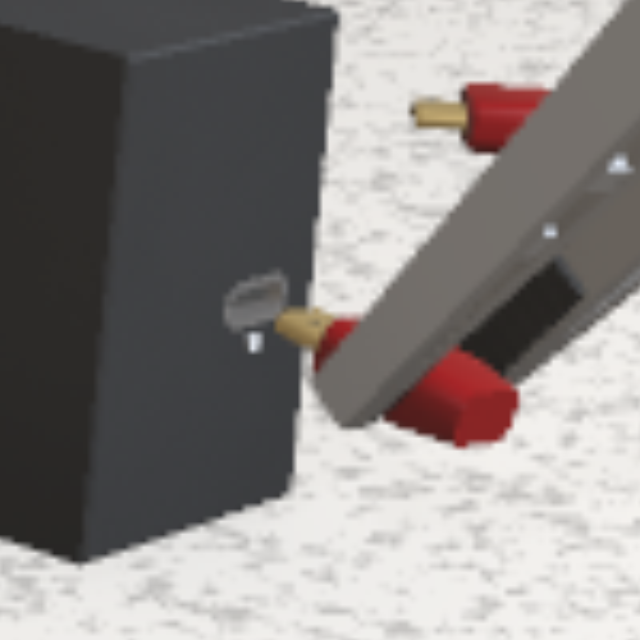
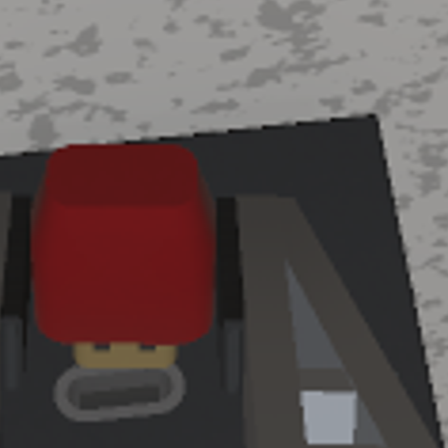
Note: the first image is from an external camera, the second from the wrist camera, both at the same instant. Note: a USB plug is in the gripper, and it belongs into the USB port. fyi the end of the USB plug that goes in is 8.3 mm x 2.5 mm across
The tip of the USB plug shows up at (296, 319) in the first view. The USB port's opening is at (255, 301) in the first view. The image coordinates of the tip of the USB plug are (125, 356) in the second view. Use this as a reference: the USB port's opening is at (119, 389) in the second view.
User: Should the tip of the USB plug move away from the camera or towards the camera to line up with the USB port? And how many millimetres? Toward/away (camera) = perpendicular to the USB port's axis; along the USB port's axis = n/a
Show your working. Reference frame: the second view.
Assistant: The second view: leading end at (125, 356), USB port at (119, 389)
The first view: leading end at (296, 319), USB port at (255, 301)
Let g be the gap along the axis, d the offset away from the second view's camera, and s the offset to the right in the second view
s ≈ 0.3 mm
In the second view it looks 2.7 mm out along the axis: 0.38 g + 0.93 d = 2.7
In the first view it looks 4.5 mm out along the axis: 0.84 g + 0.09 d - 0.53 s = 4.5
Solving: g = 5.5 mm, d = 0.7 mm
=> towards, 0.7 mm
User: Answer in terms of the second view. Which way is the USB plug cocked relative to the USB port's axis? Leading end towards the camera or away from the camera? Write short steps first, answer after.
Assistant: Leading end at (125, 356)
20 mm back along its center line: (122, 210)
If it were straight, that would be at (129, 251)
The difference has a component of 42.8 px away from the camera
At about 12.02 px/mm, that's 42.8 / 12.02 = 3.6 mm
Its back end leans asin(3.6 / 20) = 10° that way, so its leading end points towards the camera
=> towards
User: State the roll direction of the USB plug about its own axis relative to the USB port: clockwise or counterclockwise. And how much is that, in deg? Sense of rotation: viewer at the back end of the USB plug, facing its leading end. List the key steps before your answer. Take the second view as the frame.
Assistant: Across its leading end, its midline runs from (74, 356) to (175, 357)
Matched to the USB port, that would run from (75, 362) to (174, 351)
So it's rolled about 8° clockwise
=> clockwise, 8 degrees
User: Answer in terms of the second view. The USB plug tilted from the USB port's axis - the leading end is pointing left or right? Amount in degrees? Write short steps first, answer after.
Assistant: Leading end at (125, 356)
20 mm back along its center line: (122, 210)
If it were straight, that would be at (129, 251)
The difference has a component of 8.2 px left
At about 13.35 px/mm, that's 8.2 / 13.35 = 0.6 mm
Its back end leans asin(0.6 / 20) = 2° that way, so its leading end points right
=> right, 2 degrees
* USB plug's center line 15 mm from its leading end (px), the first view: (412, 380)
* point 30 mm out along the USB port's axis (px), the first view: (499, 371)
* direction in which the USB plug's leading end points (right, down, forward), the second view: [0.02, 0.61, 0.79]
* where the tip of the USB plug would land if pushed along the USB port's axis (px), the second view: (124, 382)
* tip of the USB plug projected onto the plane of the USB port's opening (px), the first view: (252, 307)
